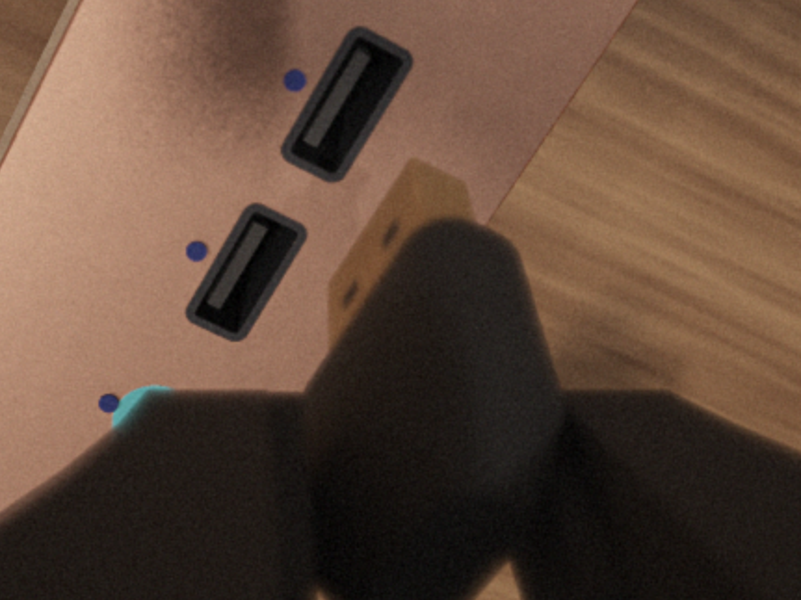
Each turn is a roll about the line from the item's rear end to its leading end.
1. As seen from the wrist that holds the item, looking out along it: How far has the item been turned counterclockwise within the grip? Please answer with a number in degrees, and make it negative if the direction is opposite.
-27
